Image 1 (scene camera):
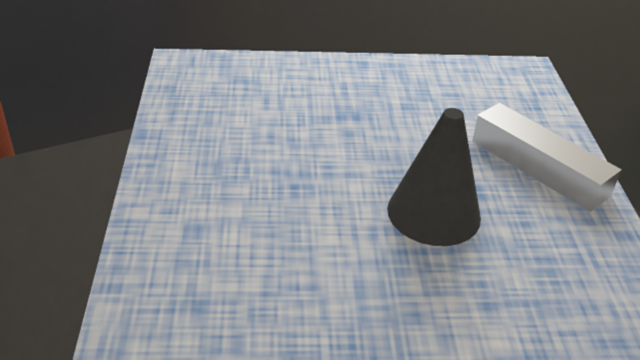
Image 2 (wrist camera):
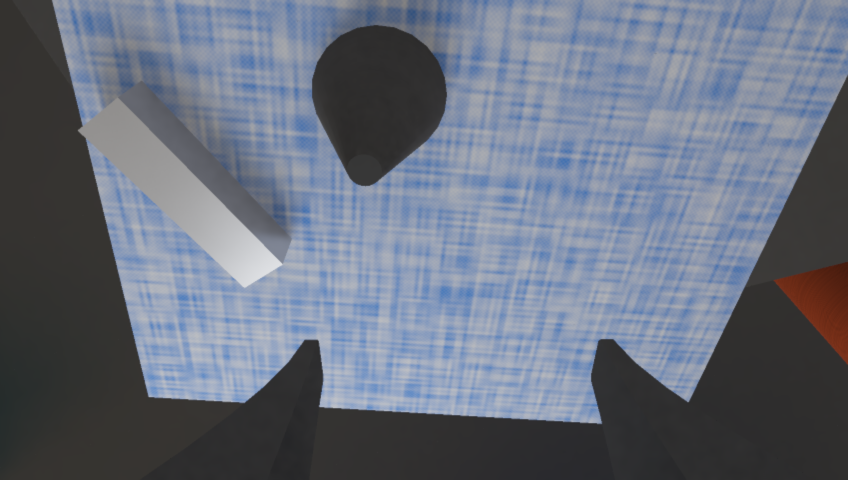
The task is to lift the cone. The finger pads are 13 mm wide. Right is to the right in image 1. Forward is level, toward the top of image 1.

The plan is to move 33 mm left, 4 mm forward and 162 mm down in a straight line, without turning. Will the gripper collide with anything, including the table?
No
